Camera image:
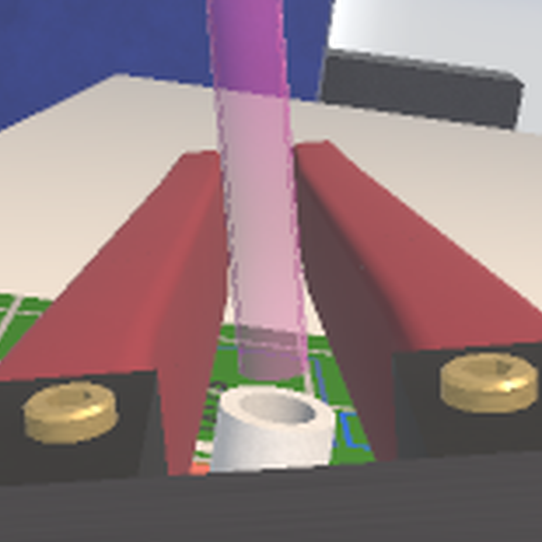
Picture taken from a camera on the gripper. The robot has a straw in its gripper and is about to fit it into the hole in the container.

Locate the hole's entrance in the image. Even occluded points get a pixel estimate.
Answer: [277, 408]
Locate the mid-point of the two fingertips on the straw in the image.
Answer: [260, 204]
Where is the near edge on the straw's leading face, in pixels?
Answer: [272, 380]
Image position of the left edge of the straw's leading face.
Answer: [239, 369]
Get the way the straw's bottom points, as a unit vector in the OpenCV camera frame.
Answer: [0.10, 0.97, 0.22]
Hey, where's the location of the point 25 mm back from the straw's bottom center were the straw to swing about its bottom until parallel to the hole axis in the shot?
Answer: [299, 203]
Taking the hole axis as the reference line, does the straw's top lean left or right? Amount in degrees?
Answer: Left, 13 degrees
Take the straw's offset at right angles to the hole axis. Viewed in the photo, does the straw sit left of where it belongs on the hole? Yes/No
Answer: Yes
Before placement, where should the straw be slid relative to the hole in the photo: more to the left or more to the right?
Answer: It should be slid more to the right.
